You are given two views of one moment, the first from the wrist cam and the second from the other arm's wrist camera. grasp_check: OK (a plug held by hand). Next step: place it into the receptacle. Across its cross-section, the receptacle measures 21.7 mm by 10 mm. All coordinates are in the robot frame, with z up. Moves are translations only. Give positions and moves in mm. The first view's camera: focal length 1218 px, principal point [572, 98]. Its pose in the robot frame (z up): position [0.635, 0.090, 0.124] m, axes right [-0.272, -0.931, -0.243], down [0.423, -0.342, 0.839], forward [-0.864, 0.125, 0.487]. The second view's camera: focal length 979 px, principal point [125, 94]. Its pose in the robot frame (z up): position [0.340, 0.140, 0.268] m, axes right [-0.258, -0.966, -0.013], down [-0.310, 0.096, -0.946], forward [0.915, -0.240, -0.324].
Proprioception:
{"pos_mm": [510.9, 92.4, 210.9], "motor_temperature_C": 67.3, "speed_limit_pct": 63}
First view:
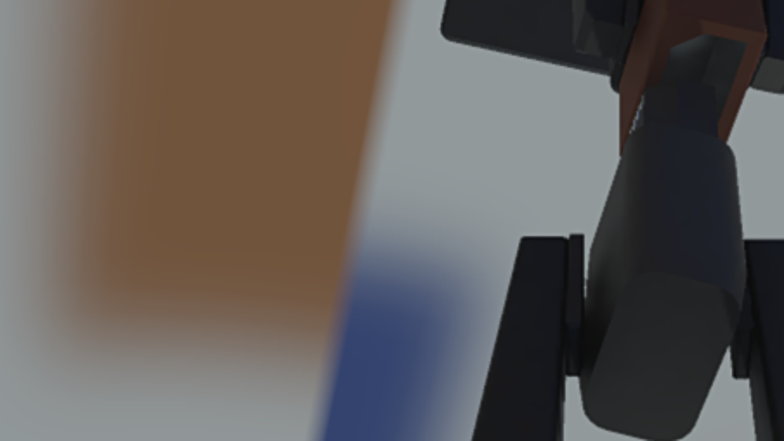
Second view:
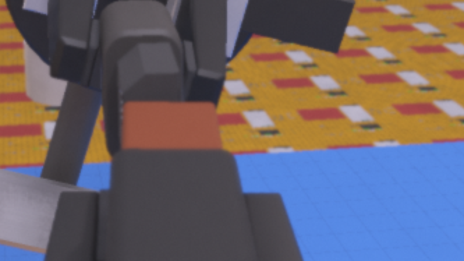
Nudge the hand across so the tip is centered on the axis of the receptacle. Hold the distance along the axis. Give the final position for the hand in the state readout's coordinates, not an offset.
[510.7, 89.8, 204.5]
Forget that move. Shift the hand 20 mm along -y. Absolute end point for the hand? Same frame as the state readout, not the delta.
[510.9, 72.4, 210.9]
